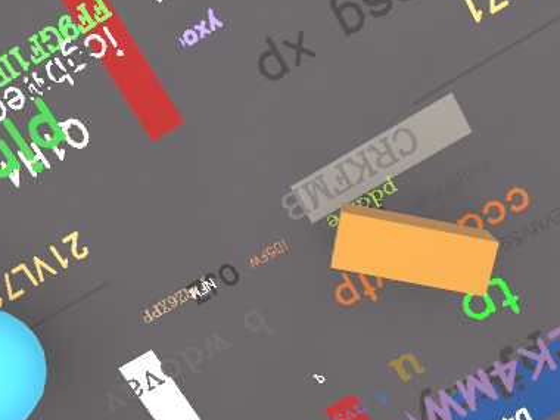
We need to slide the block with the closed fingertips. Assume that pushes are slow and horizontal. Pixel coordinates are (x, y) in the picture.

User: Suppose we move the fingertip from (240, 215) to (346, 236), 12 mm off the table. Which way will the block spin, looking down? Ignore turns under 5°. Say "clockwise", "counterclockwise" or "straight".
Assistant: straight
